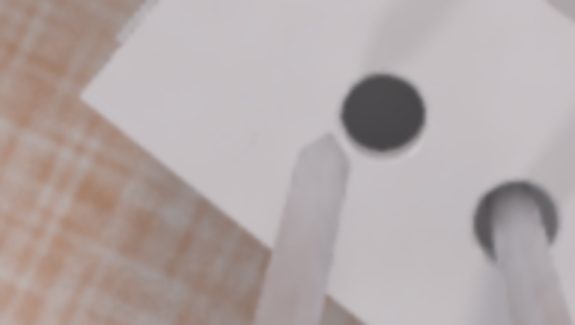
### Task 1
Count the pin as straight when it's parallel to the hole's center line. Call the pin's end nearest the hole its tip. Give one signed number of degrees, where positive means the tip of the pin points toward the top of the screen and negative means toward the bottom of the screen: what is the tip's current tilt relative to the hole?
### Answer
8.0
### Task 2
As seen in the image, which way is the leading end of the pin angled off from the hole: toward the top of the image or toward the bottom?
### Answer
top
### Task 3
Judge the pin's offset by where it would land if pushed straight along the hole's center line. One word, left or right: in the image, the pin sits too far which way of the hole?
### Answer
left
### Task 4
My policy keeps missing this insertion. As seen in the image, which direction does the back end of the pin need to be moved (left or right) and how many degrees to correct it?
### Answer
Right, 3.9 degrees
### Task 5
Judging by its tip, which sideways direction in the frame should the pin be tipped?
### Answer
Left
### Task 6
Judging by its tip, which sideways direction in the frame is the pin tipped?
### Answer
Right
